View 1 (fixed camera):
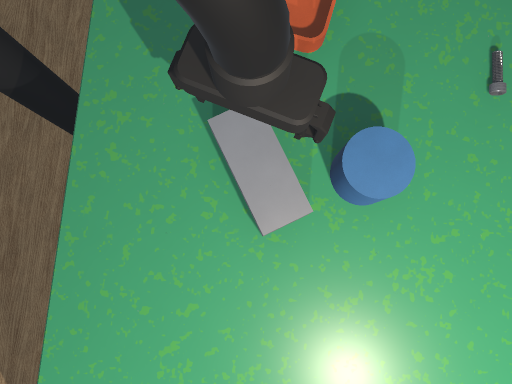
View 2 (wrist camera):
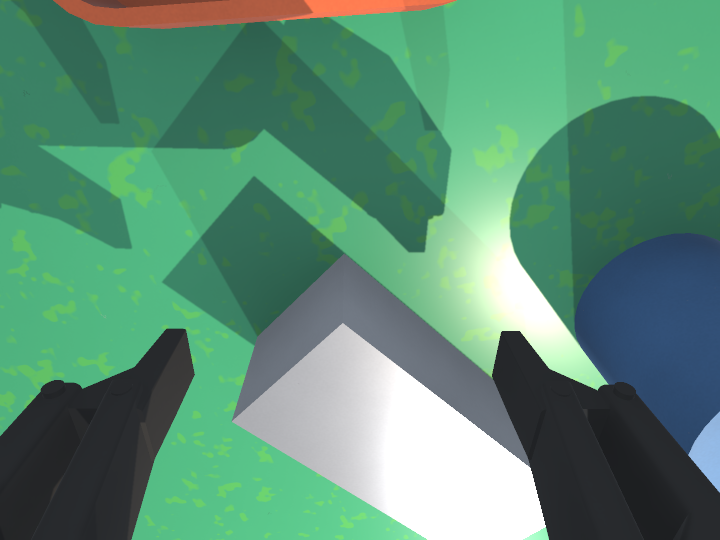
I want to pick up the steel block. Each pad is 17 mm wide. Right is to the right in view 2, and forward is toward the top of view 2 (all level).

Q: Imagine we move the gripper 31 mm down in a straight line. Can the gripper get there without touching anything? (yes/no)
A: yes
